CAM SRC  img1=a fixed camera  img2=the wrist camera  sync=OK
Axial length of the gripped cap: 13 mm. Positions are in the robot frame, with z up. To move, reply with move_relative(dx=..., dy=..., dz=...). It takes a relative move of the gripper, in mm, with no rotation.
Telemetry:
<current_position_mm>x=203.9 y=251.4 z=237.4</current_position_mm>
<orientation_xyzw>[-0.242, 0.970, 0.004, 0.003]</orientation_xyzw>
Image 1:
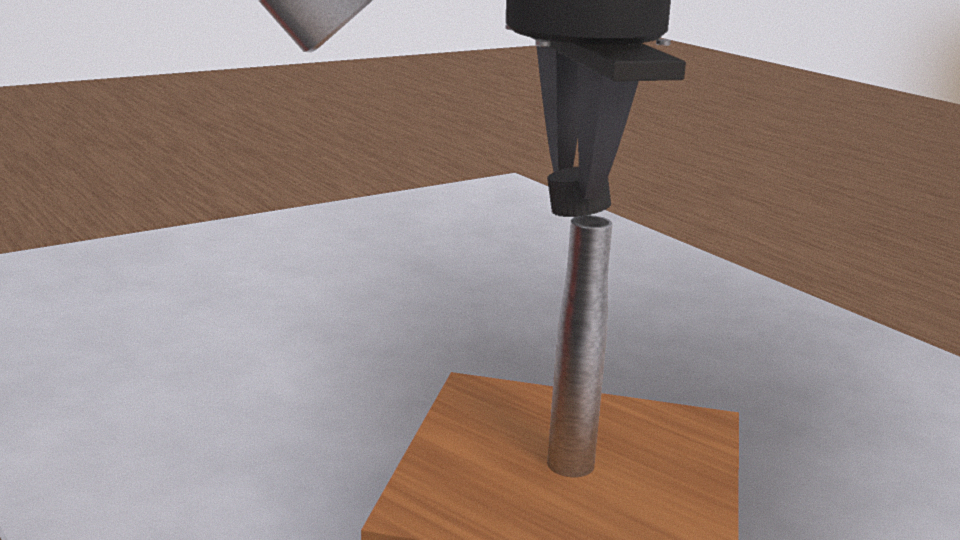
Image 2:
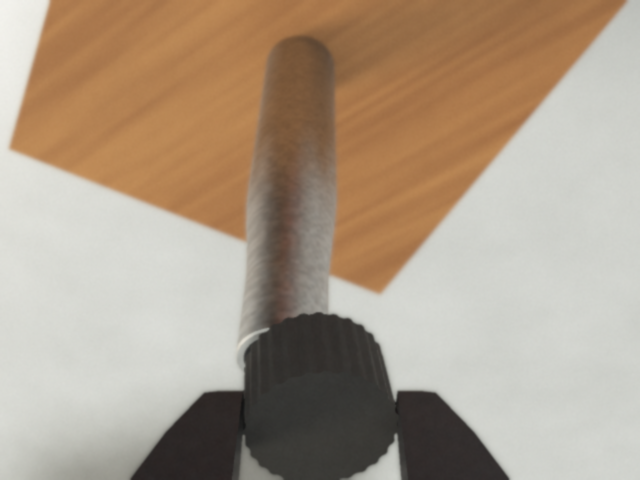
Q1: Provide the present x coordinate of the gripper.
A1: 203.9
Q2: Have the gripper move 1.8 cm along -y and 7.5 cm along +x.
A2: move_relative(dx=75.0, dy=-18.0, dz=0.0)
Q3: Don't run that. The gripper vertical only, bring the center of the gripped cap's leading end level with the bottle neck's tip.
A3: move_relative(dx=0.0, dy=0.0, dz=-3.5)
